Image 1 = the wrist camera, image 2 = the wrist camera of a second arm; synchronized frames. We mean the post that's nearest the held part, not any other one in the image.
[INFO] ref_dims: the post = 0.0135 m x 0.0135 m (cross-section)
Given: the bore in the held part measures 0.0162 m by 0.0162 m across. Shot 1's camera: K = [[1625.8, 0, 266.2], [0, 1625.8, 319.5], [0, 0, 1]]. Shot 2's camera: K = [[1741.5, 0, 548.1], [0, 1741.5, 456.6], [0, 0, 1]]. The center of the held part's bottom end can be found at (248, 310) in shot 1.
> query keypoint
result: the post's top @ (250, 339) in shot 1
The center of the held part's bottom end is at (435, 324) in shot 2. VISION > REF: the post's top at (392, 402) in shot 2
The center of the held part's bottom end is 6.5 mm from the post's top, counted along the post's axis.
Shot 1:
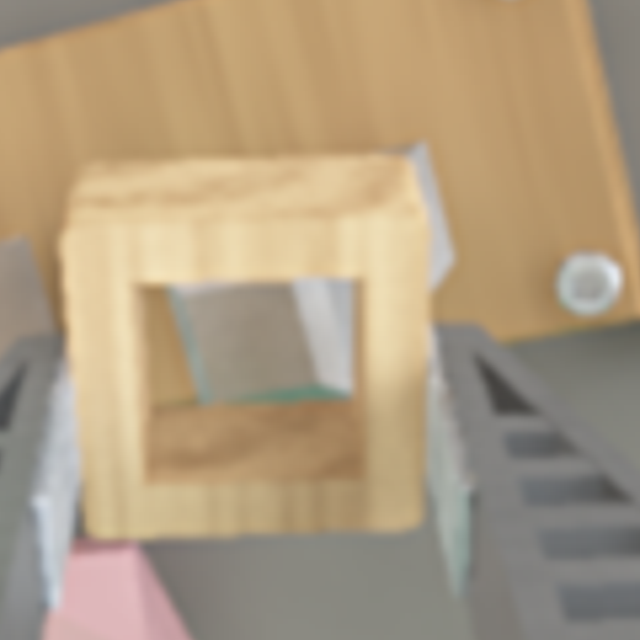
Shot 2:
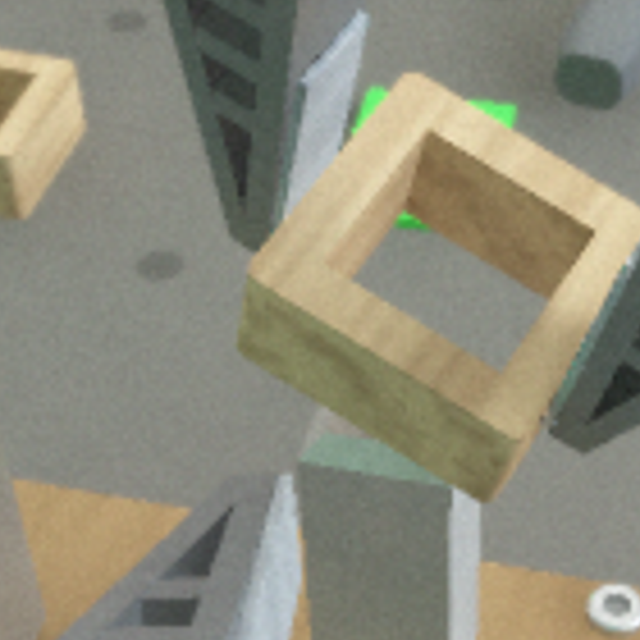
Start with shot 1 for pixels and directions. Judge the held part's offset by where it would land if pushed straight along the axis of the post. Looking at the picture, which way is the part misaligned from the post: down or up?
Up
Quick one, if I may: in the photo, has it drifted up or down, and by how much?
Up, 4 mm
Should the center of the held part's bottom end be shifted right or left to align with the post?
Left
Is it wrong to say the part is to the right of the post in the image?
No
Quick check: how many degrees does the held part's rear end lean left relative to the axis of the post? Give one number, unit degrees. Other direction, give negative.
-17
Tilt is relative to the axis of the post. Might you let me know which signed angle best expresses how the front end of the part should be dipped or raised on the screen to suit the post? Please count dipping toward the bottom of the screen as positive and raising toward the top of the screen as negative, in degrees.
+10°
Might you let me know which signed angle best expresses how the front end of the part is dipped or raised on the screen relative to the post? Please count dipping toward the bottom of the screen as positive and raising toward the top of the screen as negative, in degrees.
-10°
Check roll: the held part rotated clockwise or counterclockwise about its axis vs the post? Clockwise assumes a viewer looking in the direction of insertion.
Clockwise
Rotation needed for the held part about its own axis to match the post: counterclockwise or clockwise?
Counterclockwise
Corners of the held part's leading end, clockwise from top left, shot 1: (75, 163), (412, 153), (407, 445), (97, 455)
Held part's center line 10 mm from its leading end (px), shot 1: (250, 370)
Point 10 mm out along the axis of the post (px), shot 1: (213, 375)
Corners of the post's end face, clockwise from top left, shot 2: (353, 357), (458, 374), (434, 450), (324, 431)
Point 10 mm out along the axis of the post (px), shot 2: (391, 316)
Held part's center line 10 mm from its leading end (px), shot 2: (457, 261)
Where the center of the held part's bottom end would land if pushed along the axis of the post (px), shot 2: (435, 379)
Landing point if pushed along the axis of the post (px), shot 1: (271, 289)
